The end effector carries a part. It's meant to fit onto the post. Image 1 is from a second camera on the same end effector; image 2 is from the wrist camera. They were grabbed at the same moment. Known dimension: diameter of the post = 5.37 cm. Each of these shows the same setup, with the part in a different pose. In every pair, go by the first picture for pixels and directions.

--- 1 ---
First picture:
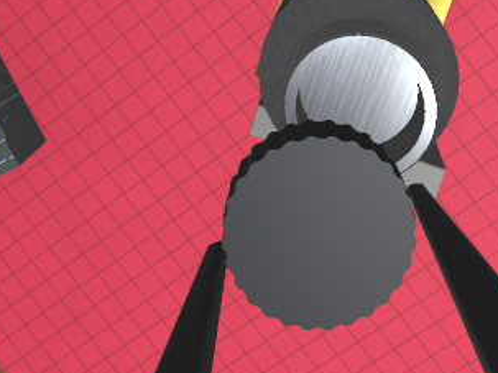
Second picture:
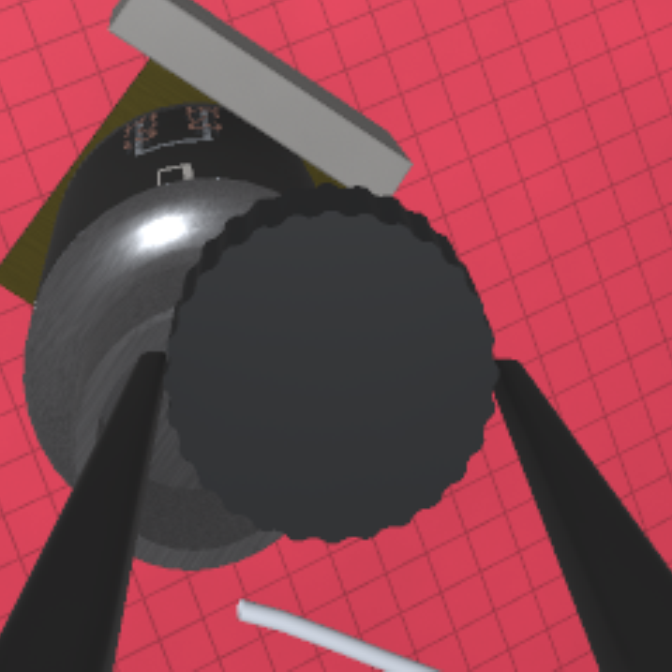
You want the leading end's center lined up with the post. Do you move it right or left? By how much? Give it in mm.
right, 13.8 mm

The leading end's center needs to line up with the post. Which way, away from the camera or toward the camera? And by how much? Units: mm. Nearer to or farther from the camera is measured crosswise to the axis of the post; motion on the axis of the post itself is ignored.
toward, 29.5 mm

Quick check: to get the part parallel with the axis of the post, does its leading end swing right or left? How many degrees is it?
right, 7°

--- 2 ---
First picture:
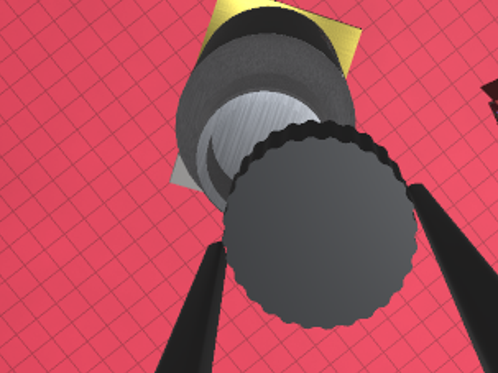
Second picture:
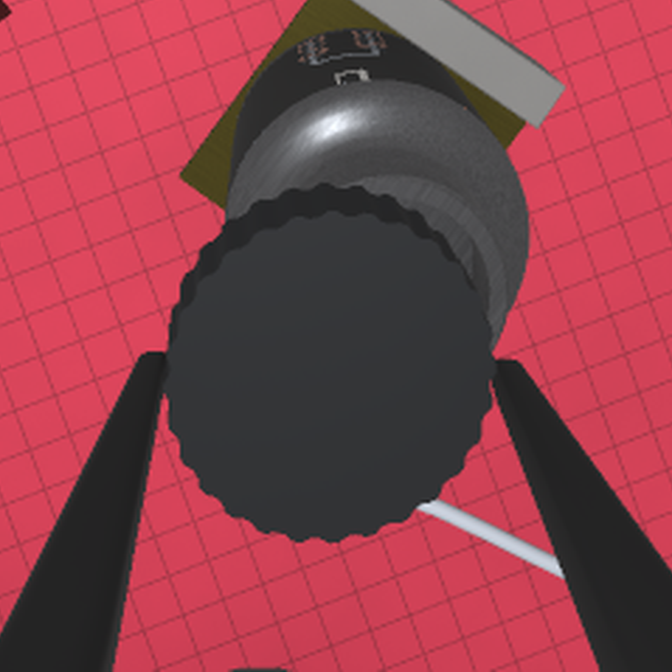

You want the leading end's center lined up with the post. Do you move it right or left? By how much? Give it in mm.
left, 18.9 mm

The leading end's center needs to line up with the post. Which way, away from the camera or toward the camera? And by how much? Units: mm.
toward, 2.8 mm

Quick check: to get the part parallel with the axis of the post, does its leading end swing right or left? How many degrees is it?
left, 4°

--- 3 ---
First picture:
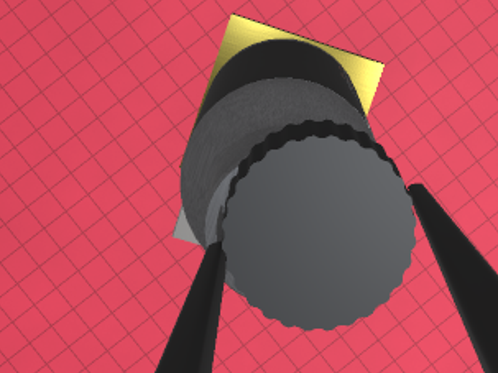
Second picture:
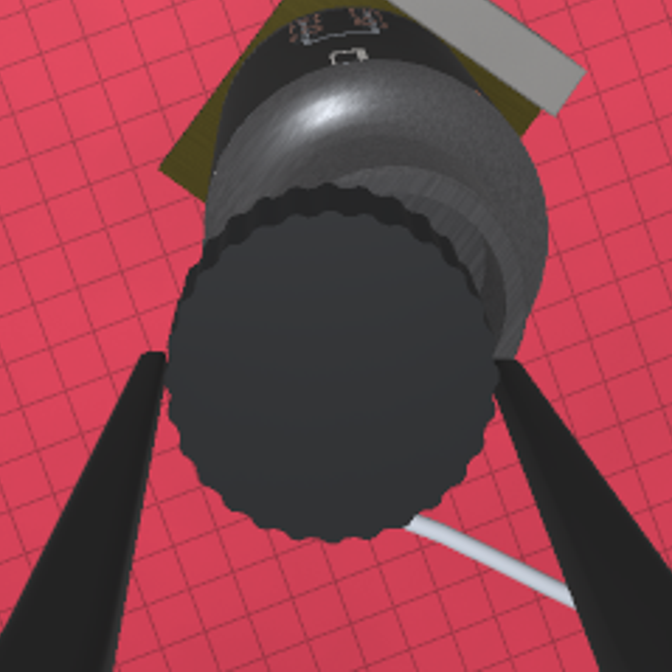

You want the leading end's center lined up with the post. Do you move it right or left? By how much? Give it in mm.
left, 11.6 mm

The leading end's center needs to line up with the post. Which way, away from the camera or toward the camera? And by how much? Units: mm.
away, 7.5 mm

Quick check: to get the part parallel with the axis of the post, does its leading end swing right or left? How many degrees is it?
right, 1°
